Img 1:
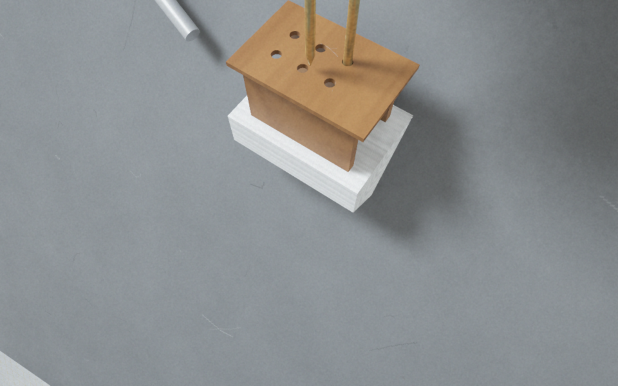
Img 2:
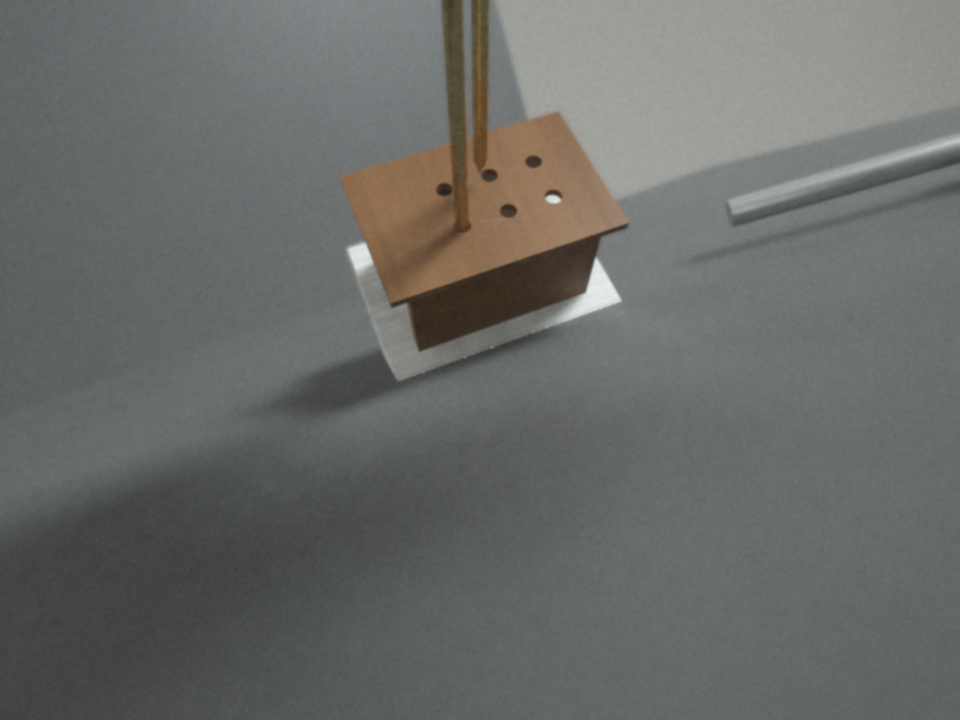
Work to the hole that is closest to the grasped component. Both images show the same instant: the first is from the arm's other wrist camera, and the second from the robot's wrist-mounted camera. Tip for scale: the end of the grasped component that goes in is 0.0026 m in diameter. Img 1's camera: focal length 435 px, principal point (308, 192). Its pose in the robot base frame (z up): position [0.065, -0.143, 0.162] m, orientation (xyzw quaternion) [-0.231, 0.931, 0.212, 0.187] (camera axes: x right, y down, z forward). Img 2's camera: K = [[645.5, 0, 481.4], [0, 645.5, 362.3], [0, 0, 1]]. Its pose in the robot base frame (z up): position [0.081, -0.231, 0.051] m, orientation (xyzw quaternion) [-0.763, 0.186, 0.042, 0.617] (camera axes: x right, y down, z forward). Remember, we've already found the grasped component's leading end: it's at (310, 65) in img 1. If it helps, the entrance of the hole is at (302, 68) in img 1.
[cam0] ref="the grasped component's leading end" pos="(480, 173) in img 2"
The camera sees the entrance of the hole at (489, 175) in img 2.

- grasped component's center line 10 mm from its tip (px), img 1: (310, 35)
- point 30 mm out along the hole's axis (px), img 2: (491, 24)
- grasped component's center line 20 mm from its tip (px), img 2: (480, 78)
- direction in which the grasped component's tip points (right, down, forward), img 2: [0.00, 0.44, 0.90]
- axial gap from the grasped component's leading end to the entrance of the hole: 2 mm
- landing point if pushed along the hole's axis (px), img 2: (480, 181)
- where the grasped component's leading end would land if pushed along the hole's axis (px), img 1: (310, 70)
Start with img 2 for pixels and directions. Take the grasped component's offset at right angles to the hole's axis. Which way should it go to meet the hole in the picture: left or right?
Right
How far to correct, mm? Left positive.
-2 mm
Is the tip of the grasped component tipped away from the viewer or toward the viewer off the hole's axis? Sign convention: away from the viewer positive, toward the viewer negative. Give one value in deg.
-0.1
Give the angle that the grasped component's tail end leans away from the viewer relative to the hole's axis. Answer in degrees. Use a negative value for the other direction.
0.1
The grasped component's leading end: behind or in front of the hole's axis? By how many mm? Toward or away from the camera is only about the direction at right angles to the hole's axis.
in front, 1 mm
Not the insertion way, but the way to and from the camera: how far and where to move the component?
1 mm farther from the camera
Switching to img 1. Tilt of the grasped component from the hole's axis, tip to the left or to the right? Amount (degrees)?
right, 0.2°
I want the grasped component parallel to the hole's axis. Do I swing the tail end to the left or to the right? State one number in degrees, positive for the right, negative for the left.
0.2
